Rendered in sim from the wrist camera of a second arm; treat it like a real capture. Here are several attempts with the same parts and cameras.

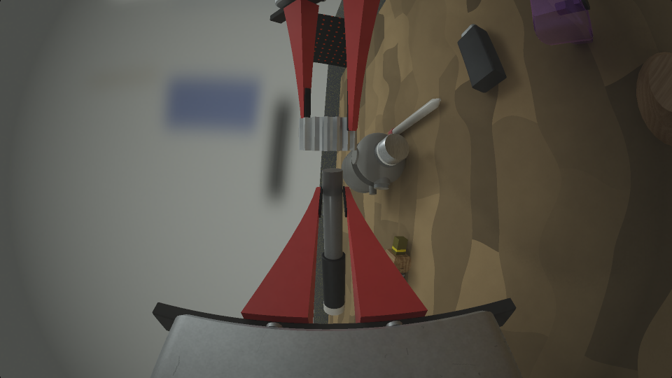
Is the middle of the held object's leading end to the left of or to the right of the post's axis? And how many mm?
left, 2.9 mm
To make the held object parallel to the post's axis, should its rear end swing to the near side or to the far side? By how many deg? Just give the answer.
near side, 5 degrees
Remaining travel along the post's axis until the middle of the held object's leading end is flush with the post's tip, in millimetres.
13.9 mm

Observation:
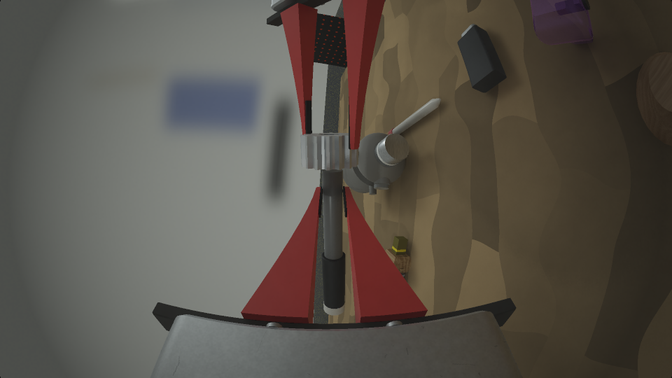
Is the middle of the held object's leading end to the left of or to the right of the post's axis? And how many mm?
left, 1.7 mm
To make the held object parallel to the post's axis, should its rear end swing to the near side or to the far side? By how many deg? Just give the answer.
0 degrees
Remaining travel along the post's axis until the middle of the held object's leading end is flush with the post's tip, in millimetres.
4.2 mm

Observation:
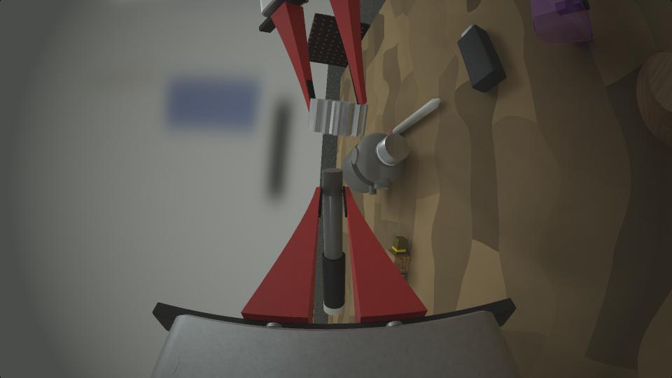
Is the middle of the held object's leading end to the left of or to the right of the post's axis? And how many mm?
right, 2.5 mm
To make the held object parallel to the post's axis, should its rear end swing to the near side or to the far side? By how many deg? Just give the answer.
far side, 6 degrees
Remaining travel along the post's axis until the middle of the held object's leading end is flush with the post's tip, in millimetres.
25.4 mm

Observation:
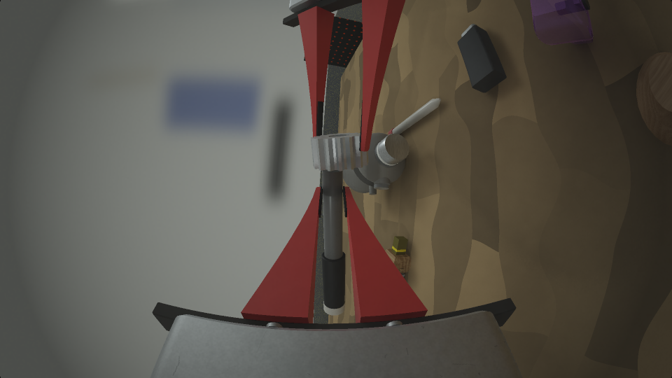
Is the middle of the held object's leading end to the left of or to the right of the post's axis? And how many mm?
right, 5.6 mm
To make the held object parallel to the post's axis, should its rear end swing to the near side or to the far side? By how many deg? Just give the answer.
far side, 1 degree
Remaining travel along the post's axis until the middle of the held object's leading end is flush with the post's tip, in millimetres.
3.2 mm

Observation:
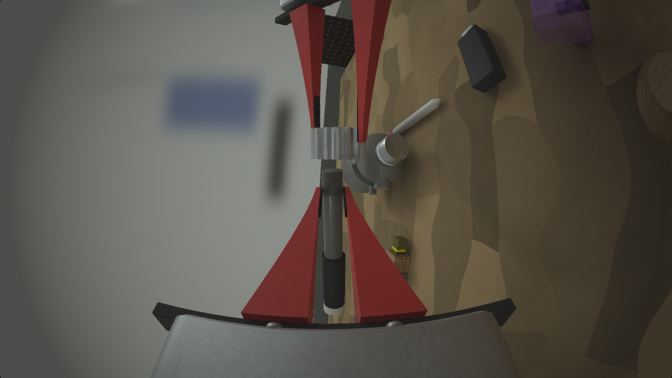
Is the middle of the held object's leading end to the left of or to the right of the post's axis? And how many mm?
right, 3.7 mm
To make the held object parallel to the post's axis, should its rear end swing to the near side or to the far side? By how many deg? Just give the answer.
near side, 6 degrees
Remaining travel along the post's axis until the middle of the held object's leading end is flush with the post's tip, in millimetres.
7.5 mm

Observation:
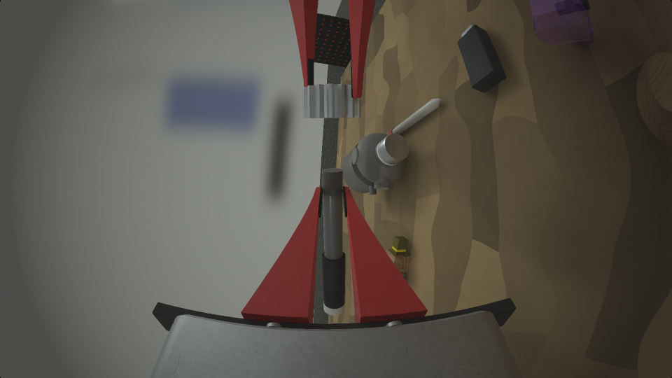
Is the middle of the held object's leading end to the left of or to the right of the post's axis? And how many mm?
0.0 mm
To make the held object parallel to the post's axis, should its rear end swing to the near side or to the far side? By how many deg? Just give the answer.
0 degrees
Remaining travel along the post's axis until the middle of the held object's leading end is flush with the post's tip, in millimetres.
33.8 mm

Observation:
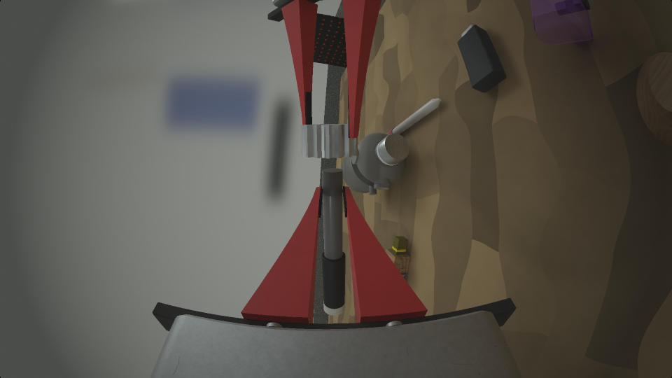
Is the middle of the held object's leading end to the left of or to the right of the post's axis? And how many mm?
left, 1.8 mm
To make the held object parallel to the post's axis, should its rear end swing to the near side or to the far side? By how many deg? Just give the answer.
0 degrees
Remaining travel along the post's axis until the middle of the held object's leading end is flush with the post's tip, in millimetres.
10.4 mm
